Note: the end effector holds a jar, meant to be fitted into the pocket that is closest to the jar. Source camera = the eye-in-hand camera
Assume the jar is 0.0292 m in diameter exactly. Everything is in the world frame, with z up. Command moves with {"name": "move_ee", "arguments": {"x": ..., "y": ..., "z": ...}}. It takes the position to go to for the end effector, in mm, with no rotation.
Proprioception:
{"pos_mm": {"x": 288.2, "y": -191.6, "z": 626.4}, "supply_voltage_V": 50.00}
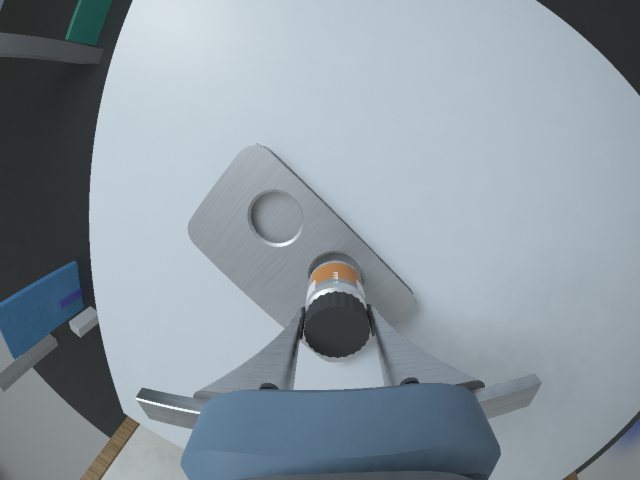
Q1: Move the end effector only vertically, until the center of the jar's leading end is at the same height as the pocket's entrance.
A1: {"name": "move_ee", "arguments": {"x": 288.2, "y": -191.6, "z": 619.5}}
